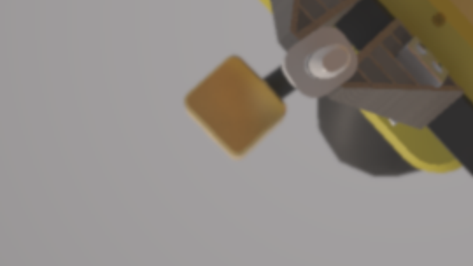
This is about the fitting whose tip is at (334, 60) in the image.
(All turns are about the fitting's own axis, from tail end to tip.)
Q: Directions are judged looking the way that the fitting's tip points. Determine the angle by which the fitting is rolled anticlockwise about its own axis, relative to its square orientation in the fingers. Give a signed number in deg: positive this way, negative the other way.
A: 8

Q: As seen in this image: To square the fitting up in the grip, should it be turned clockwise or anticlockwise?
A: anticlockwise
